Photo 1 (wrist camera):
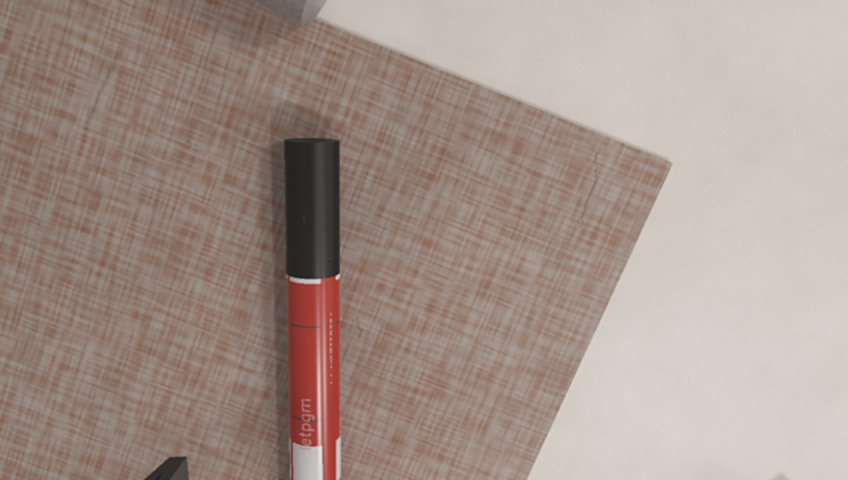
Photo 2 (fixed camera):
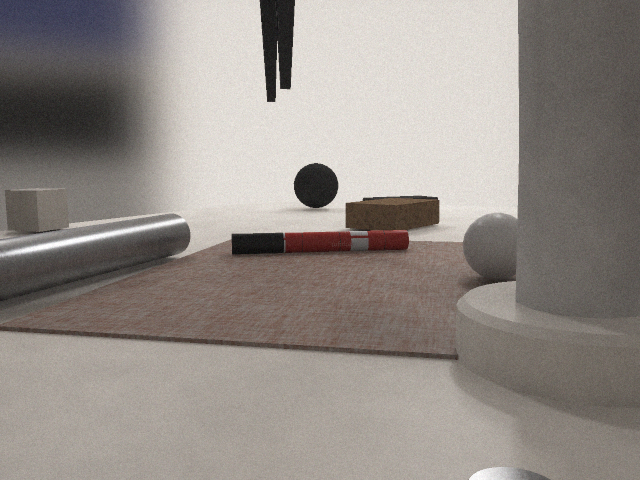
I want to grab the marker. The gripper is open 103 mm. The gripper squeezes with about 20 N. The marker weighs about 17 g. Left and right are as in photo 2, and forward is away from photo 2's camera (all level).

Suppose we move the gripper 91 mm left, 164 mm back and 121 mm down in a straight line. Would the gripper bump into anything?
Yes
